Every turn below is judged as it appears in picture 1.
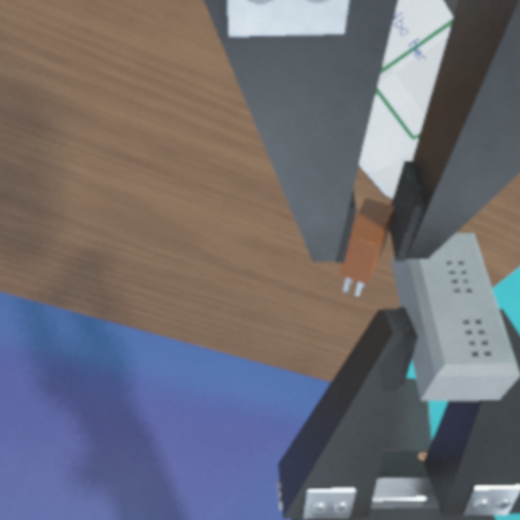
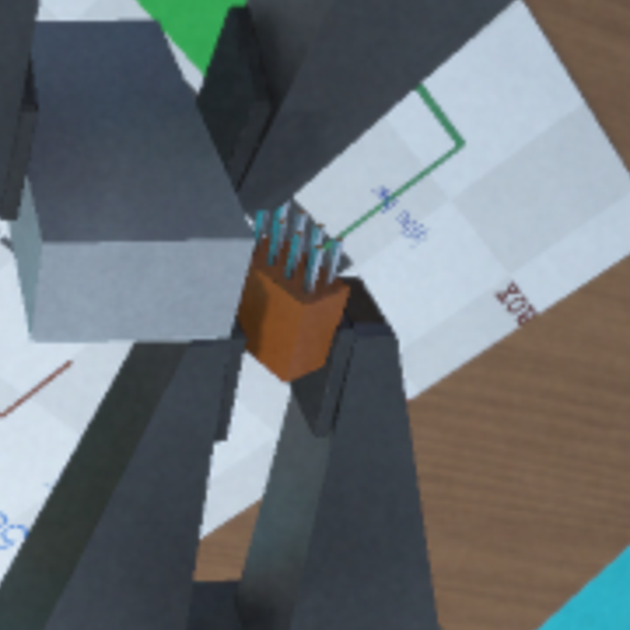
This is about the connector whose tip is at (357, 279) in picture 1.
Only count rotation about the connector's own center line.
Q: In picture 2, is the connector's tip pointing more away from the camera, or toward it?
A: toward
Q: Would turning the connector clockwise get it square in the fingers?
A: no
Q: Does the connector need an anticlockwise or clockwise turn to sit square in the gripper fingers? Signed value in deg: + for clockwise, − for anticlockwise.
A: -26
